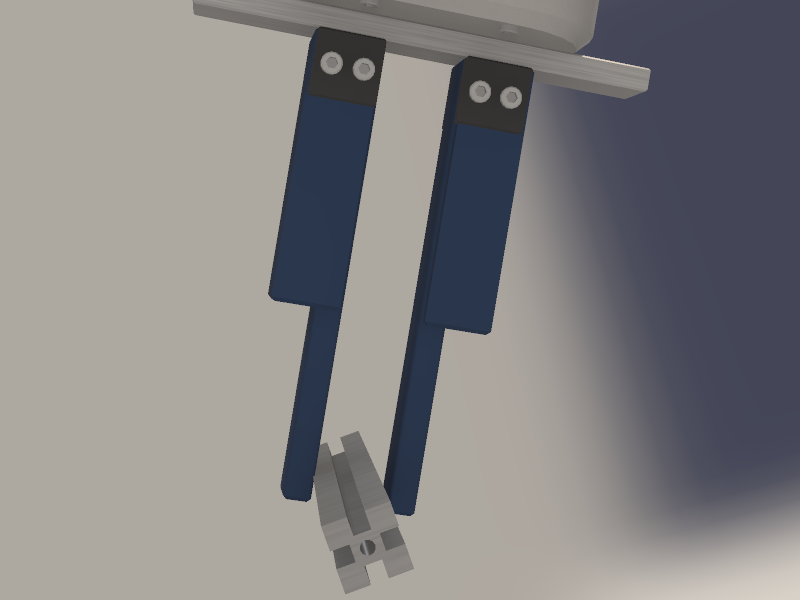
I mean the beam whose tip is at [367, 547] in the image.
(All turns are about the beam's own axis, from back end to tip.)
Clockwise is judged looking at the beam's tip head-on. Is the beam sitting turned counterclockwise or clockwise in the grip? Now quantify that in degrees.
29 degrees counterclockwise
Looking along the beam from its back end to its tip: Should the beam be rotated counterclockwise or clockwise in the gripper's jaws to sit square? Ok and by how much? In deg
29 degrees counterclockwise
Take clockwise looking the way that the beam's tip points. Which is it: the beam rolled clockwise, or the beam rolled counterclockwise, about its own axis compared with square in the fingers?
clockwise
